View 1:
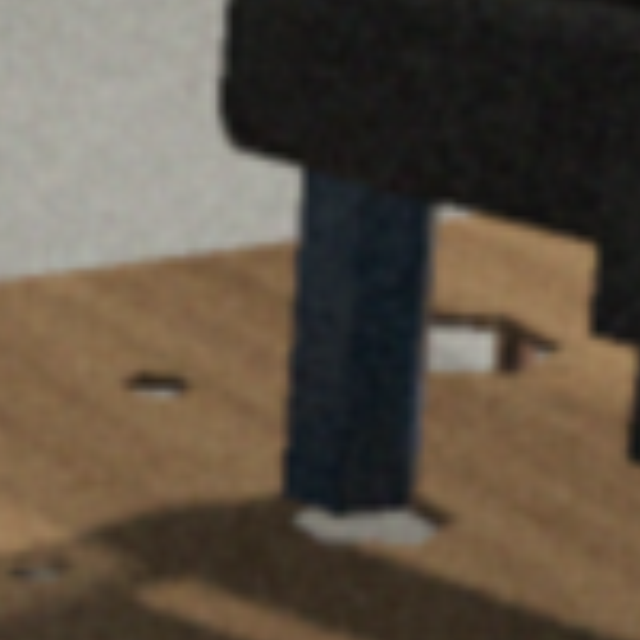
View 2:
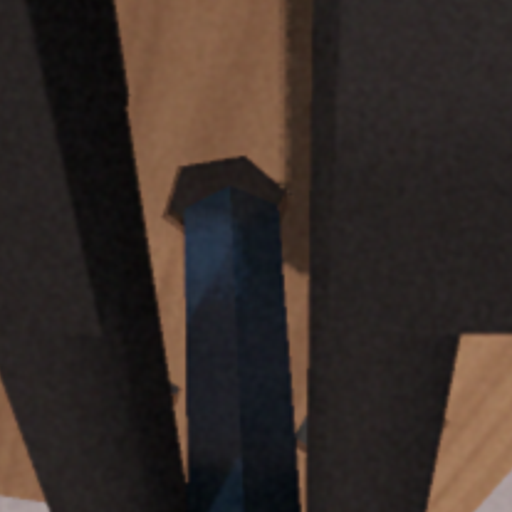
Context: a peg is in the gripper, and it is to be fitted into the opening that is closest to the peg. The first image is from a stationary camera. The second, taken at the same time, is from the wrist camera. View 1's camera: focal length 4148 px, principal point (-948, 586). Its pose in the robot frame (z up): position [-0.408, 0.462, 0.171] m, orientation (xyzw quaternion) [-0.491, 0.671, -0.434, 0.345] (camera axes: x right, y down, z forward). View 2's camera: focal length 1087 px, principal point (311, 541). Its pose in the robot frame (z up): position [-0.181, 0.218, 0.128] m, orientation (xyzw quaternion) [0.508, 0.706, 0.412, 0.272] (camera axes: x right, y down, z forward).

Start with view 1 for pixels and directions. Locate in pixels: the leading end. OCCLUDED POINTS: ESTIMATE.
(349, 490)

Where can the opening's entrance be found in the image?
(366, 512)

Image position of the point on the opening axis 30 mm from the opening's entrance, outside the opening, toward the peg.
(394, 211)

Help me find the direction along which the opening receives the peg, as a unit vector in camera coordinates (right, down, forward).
[0.04, 0.92, 0.38]

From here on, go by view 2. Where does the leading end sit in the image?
(232, 228)

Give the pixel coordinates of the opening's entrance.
(227, 206)

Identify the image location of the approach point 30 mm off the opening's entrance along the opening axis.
(225, 394)

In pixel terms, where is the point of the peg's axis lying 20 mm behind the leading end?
(237, 348)

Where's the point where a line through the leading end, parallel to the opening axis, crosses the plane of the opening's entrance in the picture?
(232, 217)

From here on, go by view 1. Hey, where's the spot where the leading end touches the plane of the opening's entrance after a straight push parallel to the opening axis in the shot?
(347, 509)

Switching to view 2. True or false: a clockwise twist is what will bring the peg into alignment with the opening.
True

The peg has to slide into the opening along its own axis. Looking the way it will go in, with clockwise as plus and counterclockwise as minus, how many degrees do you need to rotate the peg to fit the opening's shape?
+19.0°

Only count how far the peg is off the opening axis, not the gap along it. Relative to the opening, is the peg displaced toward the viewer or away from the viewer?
Away from the viewer

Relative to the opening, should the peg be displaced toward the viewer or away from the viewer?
Toward the viewer

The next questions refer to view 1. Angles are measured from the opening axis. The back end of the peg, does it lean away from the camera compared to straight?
No

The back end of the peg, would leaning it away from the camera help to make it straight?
Yes
